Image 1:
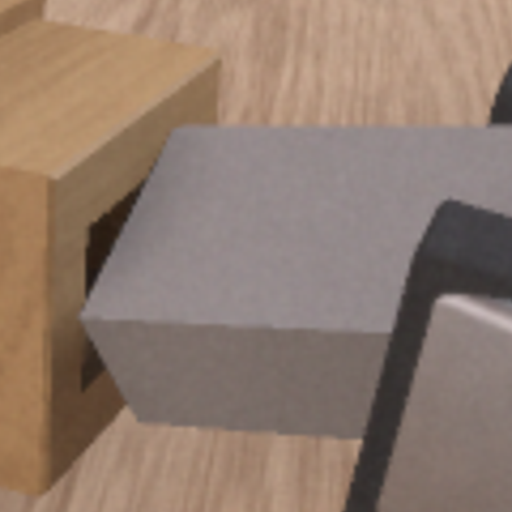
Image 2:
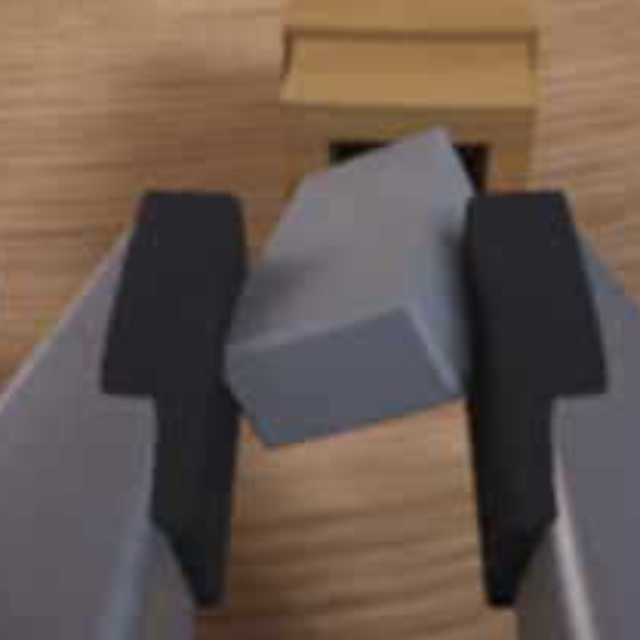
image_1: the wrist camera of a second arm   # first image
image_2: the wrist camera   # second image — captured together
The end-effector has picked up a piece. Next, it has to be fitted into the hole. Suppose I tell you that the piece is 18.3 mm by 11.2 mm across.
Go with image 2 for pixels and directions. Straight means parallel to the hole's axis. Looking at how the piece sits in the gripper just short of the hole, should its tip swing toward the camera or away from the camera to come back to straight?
Its tip should swing 13° toward the camera.
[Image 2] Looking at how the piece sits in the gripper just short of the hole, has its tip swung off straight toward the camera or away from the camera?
Its tip has swung 13° away from the camera.
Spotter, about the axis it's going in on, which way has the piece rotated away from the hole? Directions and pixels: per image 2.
Counterclockwise
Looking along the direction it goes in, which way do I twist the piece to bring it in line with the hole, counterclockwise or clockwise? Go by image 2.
Twist it 27° clockwise.
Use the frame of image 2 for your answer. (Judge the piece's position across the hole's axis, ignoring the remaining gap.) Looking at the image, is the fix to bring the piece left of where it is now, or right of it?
The fix is to bring it right.
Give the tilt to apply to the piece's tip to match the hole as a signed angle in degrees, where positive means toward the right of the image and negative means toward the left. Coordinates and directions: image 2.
-5°
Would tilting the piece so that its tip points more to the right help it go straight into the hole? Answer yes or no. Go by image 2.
no
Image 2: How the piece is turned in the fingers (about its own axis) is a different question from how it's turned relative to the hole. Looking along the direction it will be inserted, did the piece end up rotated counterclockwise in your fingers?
Yes
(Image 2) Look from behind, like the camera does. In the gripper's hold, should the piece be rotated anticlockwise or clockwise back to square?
It should be rotated clockwise by 25 degrees.
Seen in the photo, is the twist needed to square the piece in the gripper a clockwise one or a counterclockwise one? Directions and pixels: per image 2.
It's a clockwise twist.
